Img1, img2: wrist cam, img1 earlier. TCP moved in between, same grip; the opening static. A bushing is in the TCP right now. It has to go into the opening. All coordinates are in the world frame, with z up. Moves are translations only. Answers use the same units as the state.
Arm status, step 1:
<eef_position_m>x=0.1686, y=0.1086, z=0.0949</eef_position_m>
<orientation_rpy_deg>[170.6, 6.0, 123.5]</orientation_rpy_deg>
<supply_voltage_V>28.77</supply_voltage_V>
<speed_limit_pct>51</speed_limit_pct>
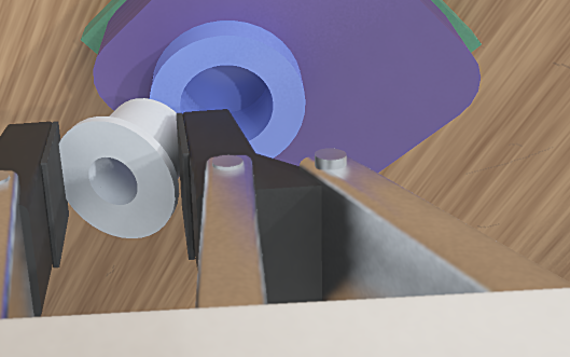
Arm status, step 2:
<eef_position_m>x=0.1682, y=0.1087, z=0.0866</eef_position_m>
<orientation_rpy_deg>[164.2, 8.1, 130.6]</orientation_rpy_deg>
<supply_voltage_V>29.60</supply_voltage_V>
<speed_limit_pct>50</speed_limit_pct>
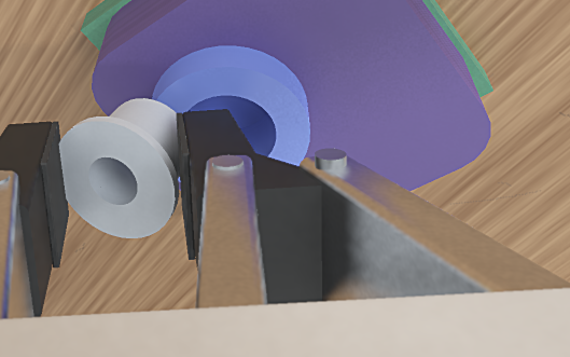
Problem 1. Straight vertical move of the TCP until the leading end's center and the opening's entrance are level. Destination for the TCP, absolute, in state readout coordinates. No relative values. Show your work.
Now at x=0.1682, y=0.1087, z=0.0866
Move by x=0.0000, y=0.0000, z=-0.0032
x: 0.1682 + 0.0000 = 0.1682
y: 0.1087 + 0.0000 = 0.1087
z: 0.0866 - 0.0032 = 0.0834
Answer: x=0.1682, y=0.1087, z=0.0834
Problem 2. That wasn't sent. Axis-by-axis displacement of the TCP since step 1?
x=-0.0004, y=0.0001, z=-0.0083
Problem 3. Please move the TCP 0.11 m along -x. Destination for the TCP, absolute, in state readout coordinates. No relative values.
x=0.0582, y=0.1087, z=0.0866
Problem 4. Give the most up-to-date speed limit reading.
50%
